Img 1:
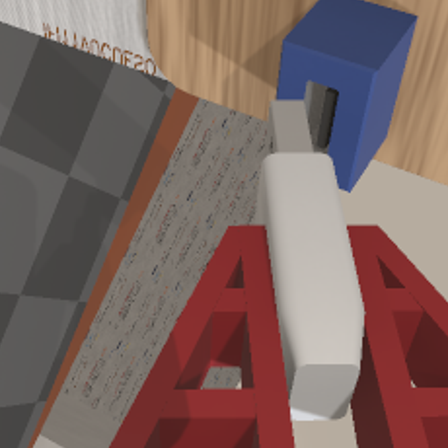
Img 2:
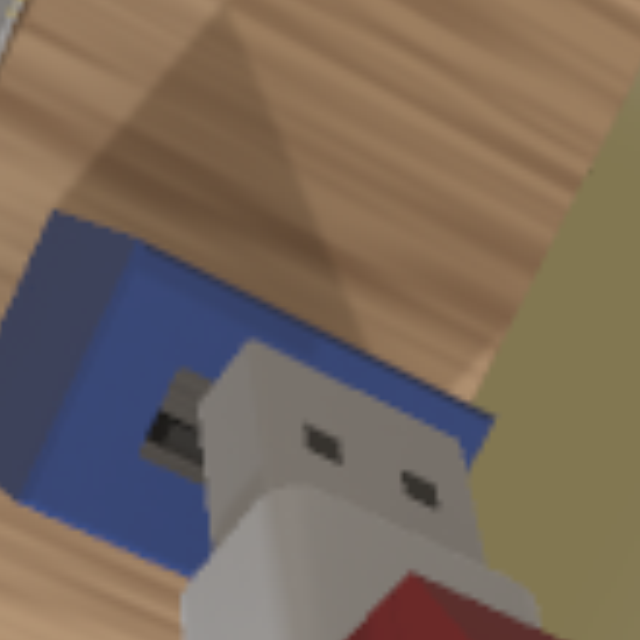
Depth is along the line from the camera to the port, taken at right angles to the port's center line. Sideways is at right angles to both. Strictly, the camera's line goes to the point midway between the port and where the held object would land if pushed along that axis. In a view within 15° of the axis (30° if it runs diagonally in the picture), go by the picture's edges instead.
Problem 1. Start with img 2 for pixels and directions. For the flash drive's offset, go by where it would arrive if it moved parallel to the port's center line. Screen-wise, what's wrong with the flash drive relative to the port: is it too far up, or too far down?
It's too far up on the screen.

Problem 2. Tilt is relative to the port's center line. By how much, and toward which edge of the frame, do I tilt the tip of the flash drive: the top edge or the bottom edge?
31° toward the bottom edge
